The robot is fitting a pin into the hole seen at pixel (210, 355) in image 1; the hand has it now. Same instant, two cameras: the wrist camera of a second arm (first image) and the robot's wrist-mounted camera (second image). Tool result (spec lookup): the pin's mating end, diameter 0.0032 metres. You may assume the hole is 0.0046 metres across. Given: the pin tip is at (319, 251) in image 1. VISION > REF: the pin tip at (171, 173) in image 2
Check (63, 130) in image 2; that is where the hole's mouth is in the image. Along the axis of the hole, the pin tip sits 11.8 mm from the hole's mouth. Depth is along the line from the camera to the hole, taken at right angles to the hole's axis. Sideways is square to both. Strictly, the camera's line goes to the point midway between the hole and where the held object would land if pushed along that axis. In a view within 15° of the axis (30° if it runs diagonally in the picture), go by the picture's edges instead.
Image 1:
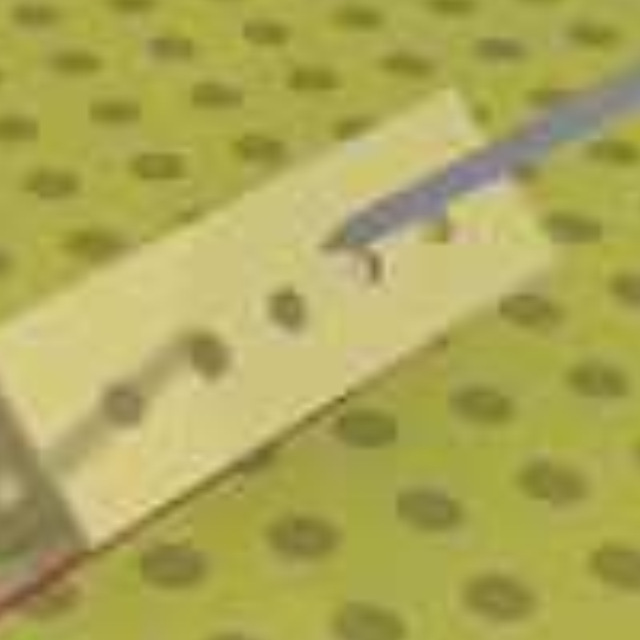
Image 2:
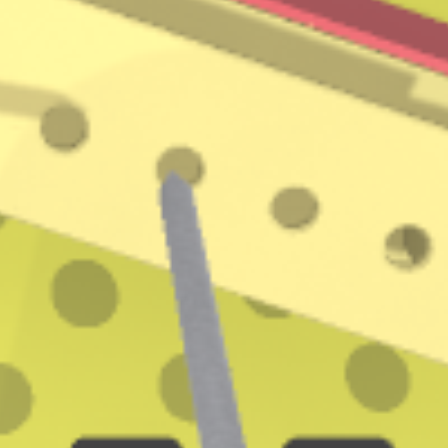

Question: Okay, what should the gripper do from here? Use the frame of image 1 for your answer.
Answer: Swing the pin's tail end 4° up in the image, pivoting on its tip. Move the pin 0.003 m down in the image and 0.010 m closer to the camera. Then slide it straight in.
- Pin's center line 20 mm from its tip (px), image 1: (453, 181)
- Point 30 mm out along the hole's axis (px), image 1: (386, 243)
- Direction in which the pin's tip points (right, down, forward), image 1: [-0.49, 0.26, 0.83]
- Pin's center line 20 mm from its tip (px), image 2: (189, 269)
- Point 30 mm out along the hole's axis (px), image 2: (74, 244)
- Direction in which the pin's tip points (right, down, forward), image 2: [0.00, -0.32, 0.95]
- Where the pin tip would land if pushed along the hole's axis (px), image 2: (162, 132)
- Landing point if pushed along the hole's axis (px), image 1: (254, 294)
